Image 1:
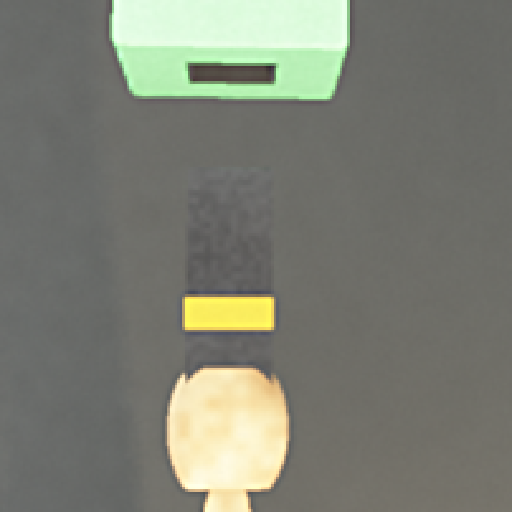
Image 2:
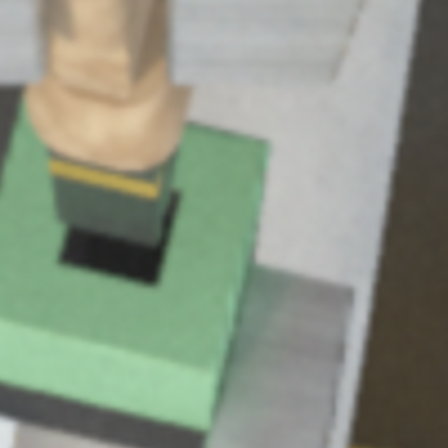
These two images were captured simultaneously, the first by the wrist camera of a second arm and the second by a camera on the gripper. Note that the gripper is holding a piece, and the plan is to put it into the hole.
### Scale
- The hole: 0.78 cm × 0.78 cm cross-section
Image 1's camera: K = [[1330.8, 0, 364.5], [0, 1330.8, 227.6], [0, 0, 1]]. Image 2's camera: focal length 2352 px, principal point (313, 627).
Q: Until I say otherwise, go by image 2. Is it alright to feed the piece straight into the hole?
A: Yes. It's lined up and straight, so push it straight in.
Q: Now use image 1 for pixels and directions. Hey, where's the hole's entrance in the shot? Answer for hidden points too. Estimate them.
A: (231, 74)
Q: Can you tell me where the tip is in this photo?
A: (230, 173)
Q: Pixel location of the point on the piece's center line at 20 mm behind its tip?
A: (228, 393)
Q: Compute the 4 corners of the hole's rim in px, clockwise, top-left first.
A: (187, 62), (274, 64), (272, 84), (191, 83)
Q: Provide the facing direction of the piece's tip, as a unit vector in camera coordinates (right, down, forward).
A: [0.00, -0.99, 0.13]
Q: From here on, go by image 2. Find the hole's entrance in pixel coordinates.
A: (119, 227)
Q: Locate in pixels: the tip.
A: (118, 187)
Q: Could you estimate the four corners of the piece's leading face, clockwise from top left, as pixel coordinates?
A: (81, 128), (180, 152), (156, 247), (56, 223)
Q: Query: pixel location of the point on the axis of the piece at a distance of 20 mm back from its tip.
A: (114, 90)
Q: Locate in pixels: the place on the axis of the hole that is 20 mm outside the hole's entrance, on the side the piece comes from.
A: (115, 140)
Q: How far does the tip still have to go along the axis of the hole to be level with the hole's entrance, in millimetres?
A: 9.4 mm
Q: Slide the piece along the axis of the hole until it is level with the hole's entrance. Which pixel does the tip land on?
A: (120, 226)
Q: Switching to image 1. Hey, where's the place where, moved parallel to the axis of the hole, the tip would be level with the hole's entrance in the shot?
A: (231, 74)
